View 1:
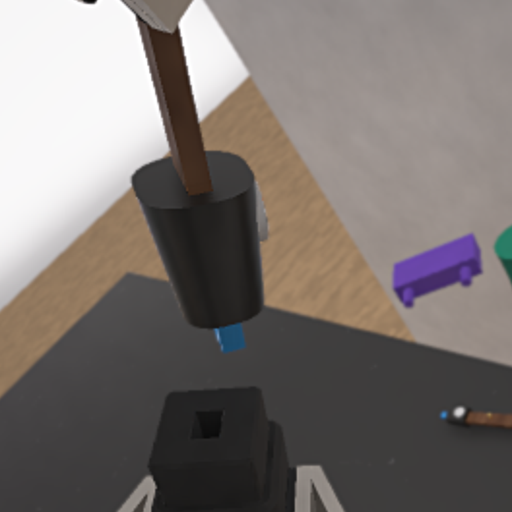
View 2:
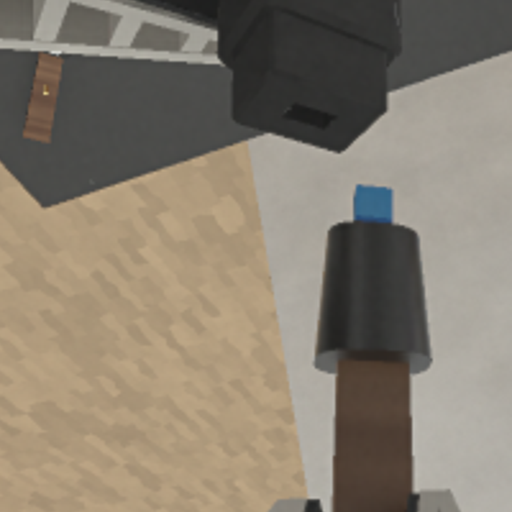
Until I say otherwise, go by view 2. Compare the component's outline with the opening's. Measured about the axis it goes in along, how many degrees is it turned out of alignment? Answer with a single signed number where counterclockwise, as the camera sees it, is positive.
+20 degrees
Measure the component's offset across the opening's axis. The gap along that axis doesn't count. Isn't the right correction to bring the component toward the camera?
Yes
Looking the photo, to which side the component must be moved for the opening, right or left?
Left
